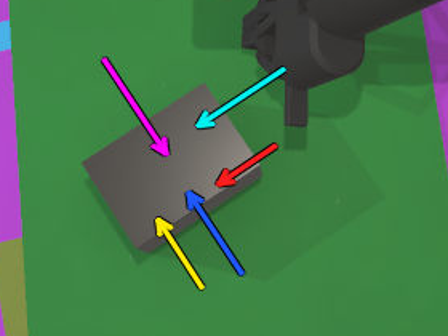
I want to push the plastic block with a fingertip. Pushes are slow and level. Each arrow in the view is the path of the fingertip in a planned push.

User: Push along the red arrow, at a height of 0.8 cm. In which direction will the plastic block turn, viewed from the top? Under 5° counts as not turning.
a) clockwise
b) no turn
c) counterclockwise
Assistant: a

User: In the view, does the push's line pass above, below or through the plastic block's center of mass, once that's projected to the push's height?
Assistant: Below it

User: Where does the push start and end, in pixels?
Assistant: From (275, 146) to (219, 183)
